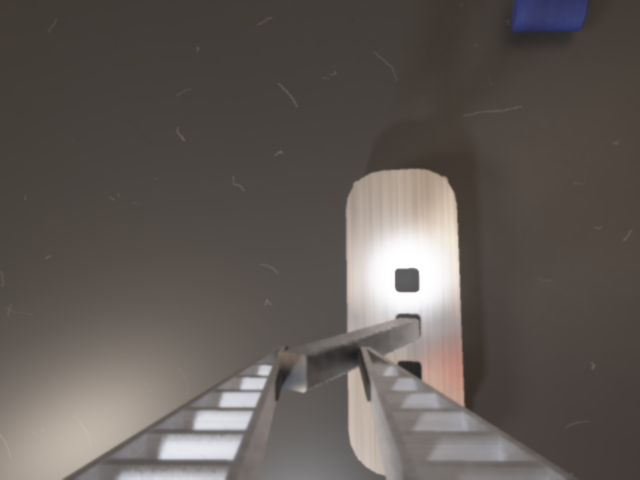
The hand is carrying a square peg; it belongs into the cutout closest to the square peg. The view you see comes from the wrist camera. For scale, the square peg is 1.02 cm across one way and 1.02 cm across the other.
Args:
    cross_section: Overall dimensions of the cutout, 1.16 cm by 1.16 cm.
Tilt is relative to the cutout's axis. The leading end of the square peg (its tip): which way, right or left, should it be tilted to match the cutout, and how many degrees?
Left, 22°
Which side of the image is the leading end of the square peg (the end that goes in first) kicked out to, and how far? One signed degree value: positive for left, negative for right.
-22°
